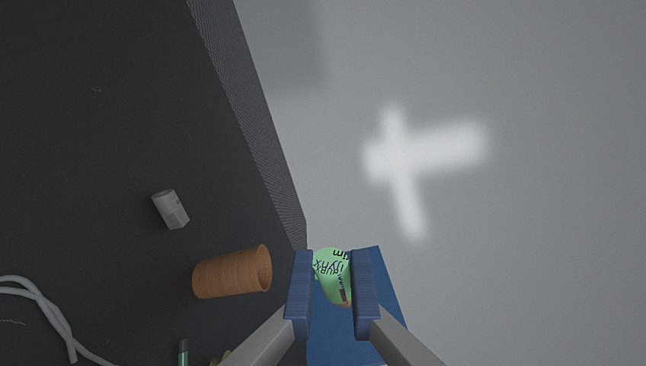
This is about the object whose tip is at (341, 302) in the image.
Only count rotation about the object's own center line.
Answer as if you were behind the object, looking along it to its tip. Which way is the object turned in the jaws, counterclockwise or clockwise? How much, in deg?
Clockwise, 18 degrees

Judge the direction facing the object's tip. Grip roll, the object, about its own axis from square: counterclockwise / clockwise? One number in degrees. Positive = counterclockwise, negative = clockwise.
18
